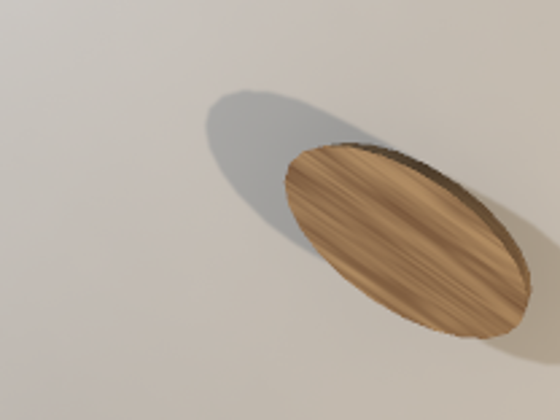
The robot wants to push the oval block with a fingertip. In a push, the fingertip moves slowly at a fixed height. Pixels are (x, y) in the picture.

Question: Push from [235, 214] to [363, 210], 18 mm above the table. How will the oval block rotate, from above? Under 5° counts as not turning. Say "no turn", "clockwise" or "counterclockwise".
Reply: clockwise
